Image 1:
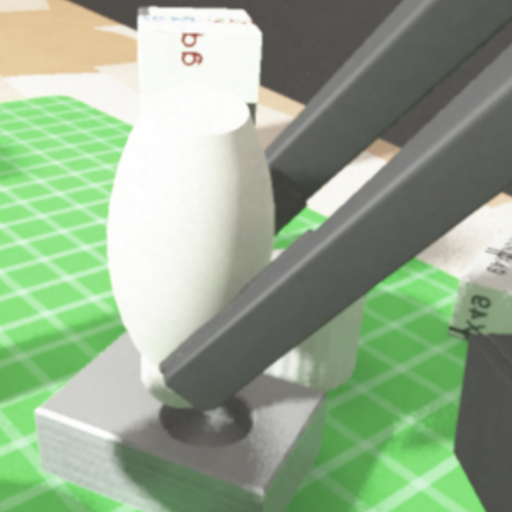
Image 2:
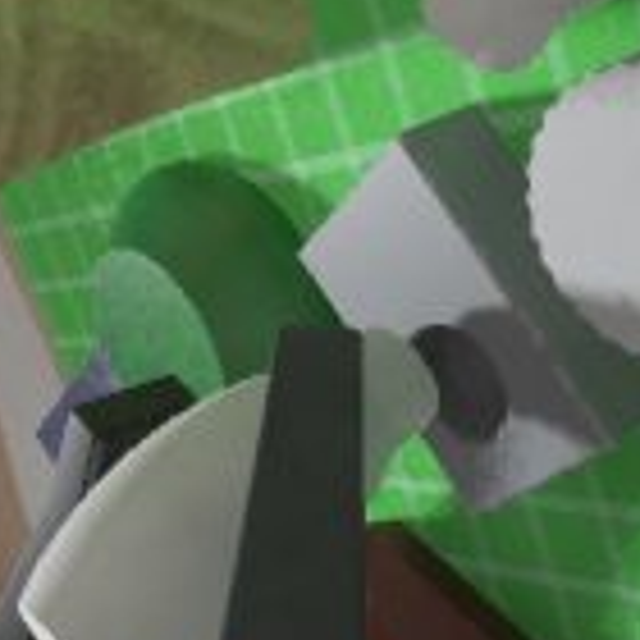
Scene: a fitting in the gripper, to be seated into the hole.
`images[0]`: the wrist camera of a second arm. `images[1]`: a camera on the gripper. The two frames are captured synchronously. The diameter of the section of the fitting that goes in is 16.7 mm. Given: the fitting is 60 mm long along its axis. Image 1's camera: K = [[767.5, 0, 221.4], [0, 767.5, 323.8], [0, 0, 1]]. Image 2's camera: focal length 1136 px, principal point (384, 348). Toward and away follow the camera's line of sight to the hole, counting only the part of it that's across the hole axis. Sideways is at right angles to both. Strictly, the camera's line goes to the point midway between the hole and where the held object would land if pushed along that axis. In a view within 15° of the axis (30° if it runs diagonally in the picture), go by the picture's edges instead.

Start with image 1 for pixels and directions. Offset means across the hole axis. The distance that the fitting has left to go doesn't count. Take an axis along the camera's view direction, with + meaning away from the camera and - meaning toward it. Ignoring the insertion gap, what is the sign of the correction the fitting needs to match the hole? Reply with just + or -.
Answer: -
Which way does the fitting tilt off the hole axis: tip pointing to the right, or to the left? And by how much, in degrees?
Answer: Left, 1.7°
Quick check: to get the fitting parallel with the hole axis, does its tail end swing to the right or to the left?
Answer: Left
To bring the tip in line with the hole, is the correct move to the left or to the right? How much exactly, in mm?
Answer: Right, 5.2 mm
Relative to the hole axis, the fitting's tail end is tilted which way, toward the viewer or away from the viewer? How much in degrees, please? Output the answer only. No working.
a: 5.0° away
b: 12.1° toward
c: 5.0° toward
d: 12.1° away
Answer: b
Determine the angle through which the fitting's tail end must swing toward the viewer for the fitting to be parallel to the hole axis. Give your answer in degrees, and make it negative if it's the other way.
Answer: -12.1
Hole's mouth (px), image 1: (208, 415)
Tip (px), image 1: (183, 378)
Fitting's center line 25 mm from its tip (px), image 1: (188, 285)
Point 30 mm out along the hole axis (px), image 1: (213, 287)
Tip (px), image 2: (399, 371)
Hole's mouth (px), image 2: (455, 385)
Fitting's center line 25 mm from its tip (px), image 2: (271, 476)
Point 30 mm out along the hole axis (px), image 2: (305, 479)
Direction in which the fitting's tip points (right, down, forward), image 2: [0.70, -0.56, 0.45]
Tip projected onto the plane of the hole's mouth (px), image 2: (433, 351)
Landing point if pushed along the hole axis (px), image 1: (183, 406)
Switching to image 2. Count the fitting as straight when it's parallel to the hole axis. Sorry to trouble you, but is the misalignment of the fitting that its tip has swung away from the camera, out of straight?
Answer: No
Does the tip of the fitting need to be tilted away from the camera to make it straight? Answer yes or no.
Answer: yes
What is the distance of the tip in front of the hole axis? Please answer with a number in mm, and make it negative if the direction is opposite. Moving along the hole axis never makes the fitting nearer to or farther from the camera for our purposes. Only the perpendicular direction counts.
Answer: -0.3
